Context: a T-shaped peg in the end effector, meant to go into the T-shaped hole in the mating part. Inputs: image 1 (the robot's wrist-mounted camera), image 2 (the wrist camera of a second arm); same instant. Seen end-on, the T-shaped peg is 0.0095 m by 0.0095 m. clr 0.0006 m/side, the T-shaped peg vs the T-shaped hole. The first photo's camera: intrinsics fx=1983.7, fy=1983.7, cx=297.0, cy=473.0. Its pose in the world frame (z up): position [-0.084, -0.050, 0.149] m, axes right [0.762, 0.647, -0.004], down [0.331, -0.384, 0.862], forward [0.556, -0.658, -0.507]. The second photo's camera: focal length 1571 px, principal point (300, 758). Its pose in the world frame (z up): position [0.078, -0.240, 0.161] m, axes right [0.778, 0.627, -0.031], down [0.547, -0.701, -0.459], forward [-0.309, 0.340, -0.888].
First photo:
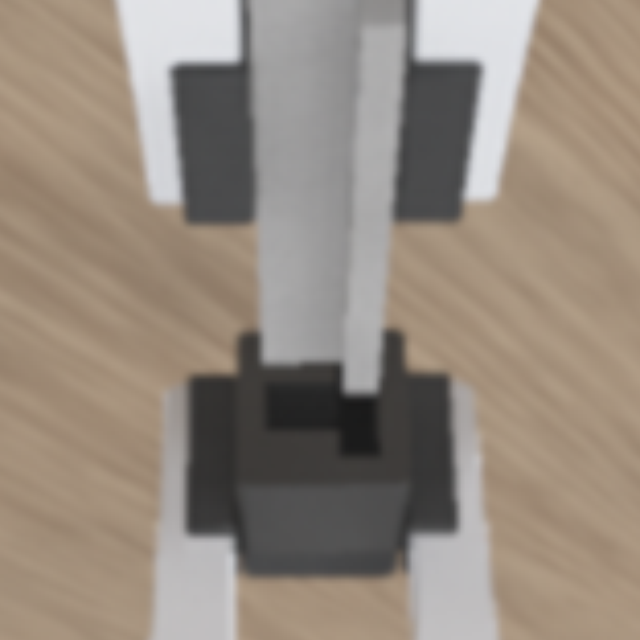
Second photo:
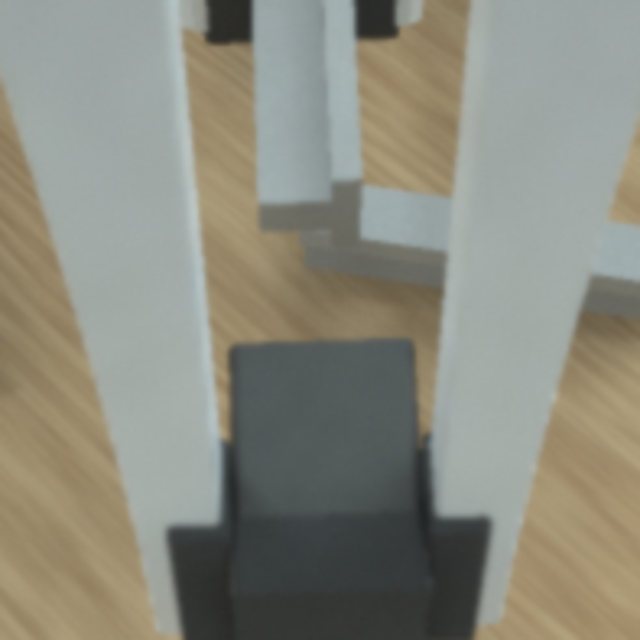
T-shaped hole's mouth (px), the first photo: (321, 405)
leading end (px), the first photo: (319, 340)
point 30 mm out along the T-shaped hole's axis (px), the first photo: (326, 241)
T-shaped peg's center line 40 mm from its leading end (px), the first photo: (324, 60)
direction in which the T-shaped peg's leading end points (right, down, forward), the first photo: [0.00, 0.40, 0.92]
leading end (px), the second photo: (309, 216)
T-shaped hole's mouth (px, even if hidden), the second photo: (321, 393)
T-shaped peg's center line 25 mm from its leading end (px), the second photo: (301, 9)
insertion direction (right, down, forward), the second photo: [0.03, 0.94, -0.35]
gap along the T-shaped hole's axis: 17.7 mm
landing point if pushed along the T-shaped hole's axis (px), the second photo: (316, 378)
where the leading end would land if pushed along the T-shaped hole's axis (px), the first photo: (317, 429)
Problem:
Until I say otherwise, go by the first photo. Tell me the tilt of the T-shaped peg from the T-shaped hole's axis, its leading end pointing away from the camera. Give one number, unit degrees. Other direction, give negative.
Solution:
0.2
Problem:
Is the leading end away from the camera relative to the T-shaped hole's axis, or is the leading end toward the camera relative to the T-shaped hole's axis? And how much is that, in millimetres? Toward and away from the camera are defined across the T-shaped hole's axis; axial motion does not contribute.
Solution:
toward, 2.4 mm
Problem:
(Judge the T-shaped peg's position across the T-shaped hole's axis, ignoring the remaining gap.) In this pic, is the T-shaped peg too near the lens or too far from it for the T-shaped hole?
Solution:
Too near
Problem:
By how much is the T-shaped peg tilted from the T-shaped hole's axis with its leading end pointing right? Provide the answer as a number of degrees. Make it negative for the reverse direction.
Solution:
0.1
